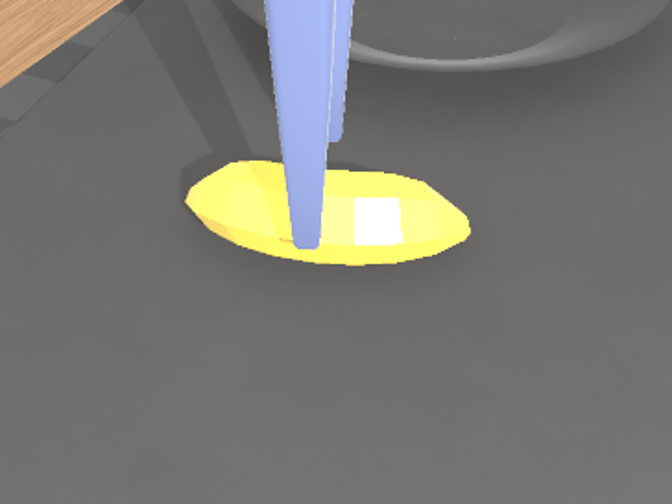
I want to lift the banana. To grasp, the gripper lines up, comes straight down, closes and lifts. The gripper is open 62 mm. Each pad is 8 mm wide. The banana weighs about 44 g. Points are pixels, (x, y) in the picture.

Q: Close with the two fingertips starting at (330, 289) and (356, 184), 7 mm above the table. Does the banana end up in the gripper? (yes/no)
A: yes
